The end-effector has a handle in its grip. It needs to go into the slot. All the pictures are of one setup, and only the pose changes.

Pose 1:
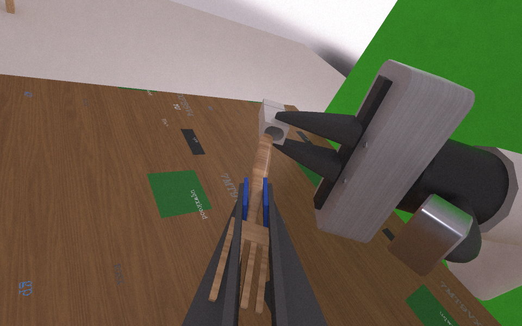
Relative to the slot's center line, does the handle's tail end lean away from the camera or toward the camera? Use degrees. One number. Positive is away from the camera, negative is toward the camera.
-1

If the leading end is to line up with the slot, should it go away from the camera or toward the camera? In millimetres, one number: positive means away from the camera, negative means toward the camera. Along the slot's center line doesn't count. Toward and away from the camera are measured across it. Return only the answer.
0.8

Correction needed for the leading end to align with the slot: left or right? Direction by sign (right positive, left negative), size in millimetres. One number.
5.5
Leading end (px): (267, 136)
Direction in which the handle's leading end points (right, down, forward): [0.10, -0.52, 0.85]

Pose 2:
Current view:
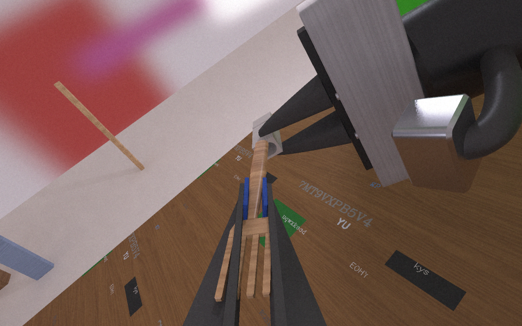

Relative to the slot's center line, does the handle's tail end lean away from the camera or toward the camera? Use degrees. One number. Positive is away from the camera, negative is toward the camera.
-6

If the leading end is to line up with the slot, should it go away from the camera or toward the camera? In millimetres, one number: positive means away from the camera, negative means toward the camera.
9.8

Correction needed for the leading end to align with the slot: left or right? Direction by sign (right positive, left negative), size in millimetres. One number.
3.9
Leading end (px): (262, 142)
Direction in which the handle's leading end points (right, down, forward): [0.06, -0.45, 0.89]

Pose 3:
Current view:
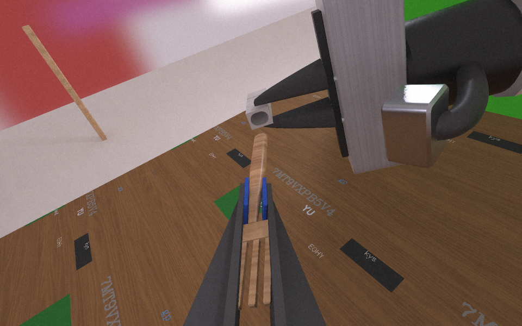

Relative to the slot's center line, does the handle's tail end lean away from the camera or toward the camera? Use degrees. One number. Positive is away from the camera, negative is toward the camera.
-1

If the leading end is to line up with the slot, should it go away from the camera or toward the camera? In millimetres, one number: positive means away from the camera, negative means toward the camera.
-1.6

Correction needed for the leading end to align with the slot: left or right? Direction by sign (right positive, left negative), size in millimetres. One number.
-0.9
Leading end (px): (261, 135)
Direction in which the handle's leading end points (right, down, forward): [0.04, -0.52, 0.85]

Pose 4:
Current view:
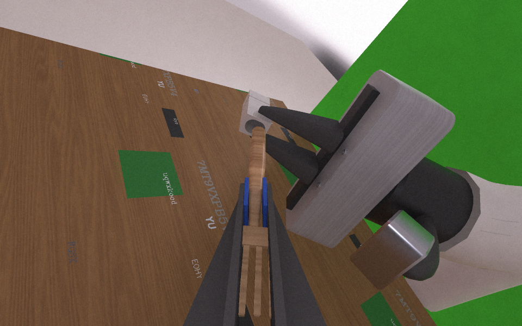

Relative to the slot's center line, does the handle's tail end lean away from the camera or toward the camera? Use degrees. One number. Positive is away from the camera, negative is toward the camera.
3

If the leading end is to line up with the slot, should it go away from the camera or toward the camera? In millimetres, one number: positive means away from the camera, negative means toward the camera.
-0.5

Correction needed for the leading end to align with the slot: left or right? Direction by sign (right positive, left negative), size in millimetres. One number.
-3.1
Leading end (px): (259, 128)
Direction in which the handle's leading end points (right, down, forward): [0.02, -0.59, 0.80]

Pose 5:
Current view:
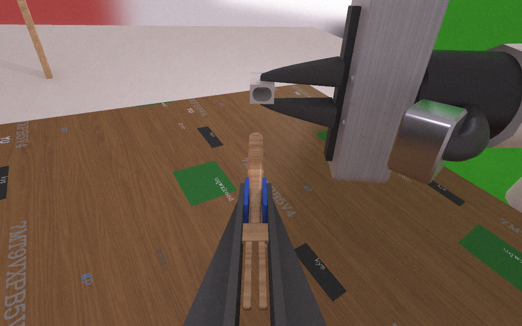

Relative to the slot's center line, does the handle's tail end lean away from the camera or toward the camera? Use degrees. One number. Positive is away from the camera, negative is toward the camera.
0

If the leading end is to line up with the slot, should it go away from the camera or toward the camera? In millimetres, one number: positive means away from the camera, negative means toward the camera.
-22.5

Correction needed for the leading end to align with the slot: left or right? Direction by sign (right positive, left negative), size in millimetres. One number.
5.4
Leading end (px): (256, 134)
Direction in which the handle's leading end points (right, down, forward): [-0.01, -0.53, 0.85]

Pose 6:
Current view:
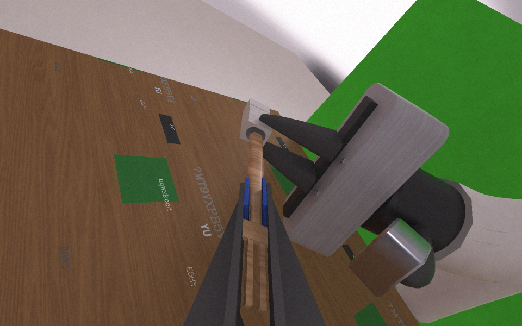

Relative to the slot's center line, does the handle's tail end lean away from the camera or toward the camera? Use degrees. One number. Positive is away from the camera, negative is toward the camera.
0

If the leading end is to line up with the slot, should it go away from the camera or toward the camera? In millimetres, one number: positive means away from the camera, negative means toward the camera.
0.2

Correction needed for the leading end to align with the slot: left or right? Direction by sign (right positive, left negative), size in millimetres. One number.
-0.2
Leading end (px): (255, 134)
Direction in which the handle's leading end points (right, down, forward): [-0.01, -0.53, 0.85]

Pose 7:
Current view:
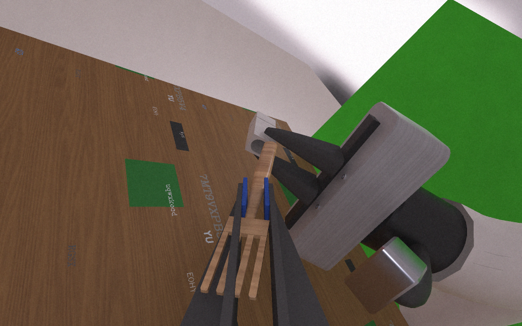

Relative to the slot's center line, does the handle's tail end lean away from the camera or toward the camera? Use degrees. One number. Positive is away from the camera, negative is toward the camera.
-4

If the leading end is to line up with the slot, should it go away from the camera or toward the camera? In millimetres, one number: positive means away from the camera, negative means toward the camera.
4.7

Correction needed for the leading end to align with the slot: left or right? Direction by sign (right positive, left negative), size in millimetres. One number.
-8.2
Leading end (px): (270, 143)
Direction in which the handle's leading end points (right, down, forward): [0.14, -0.43, 0.89]

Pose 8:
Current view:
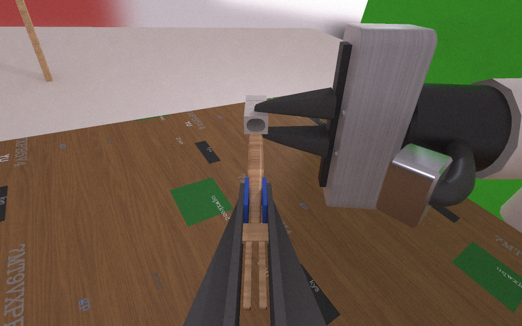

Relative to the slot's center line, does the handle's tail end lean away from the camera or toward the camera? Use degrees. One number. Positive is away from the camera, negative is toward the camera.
0

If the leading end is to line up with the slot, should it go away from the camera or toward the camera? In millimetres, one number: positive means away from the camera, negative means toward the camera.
0.0

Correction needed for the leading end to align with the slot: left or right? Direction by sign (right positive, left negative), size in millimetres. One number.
0.0
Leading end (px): (256, 134)
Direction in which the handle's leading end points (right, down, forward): [-0.01, -0.53, 0.85]
